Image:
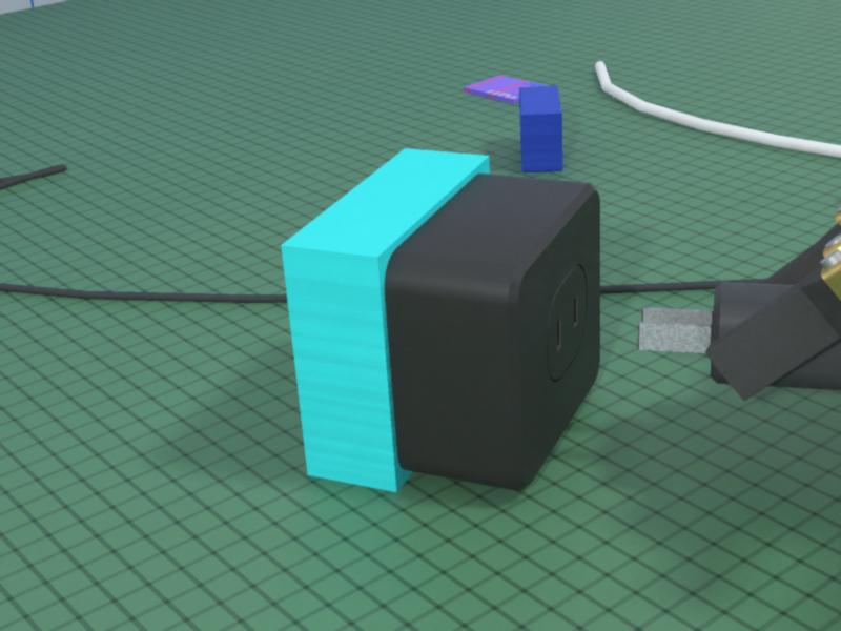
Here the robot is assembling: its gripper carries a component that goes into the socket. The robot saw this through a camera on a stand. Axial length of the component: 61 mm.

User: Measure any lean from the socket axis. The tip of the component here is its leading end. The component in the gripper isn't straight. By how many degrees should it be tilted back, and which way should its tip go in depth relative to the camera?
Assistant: 9.8°, tip away from the camera
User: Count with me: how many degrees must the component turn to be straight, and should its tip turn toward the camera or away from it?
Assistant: 9.8 degrees, away from the camera.
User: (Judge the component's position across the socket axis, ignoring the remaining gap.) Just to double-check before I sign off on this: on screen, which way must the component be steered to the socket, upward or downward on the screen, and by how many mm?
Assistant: Downward, 1.0 mm
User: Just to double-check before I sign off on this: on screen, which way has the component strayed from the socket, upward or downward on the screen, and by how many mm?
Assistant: Upward, 1.0 mm
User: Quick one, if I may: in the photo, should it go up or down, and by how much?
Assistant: Down, 1.0 mm
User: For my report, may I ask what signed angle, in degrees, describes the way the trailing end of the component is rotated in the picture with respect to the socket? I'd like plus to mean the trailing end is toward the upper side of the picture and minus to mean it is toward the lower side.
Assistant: +4.9°
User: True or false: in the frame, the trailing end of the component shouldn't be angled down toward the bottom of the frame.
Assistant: False
